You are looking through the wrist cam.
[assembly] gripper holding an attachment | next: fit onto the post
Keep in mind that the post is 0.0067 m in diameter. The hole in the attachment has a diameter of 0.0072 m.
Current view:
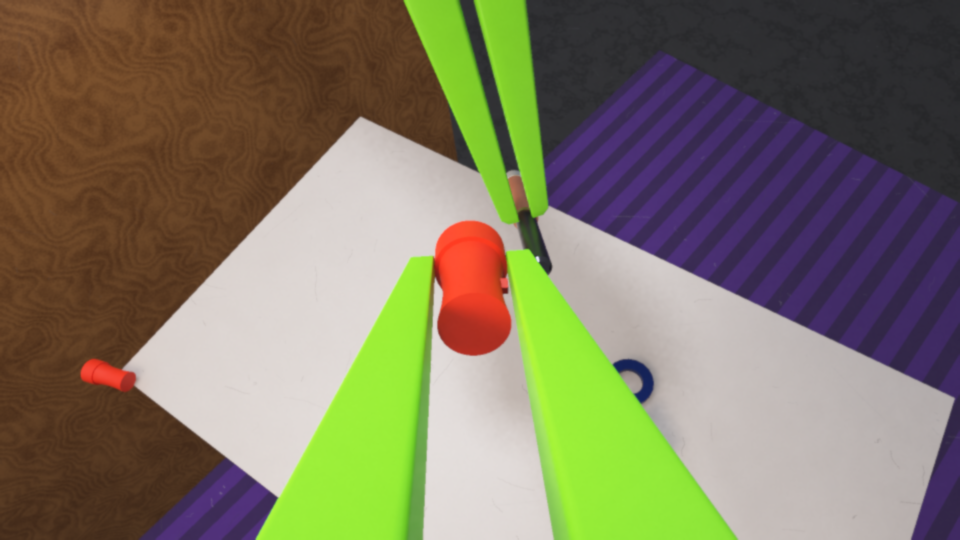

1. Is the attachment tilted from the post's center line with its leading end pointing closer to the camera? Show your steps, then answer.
Leading end at [469, 251]
30 mm back along its center line: [473, 317]
If it were straight, that would be at [473, 311]
The difference has a component of 5.8 px farther from the camera
At about 4.33 px/mm, that's 5.8 / 4.33 = 1.3 mm
Its back end leans asin(1.3 / 30) = 2° that way, so its leading end points closer to the camera
Final answer: Yes
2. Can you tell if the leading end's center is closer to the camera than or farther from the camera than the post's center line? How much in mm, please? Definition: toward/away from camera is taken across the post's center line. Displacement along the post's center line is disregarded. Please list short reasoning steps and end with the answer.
Leading end at [469, 251], post at [540, 269]
Gap along the axis ≈ 11.8 mm
Pushed straight on, it lands at [468, 233]
Its miss has a component of 48.3 px closer to the camera
Scale that way ≈ 3.42 px/mm
Offset = 48.3 / 3.42 = 14.1 mm
Final answer: 14.1 mm closer
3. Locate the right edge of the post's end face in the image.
[549, 267]
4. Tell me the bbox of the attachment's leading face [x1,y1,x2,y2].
[435, 219, 504, 282]
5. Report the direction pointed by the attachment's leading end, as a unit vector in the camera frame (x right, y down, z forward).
[-0.04, -0.47, 0.88]
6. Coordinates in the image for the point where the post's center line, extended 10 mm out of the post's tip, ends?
[545, 285]
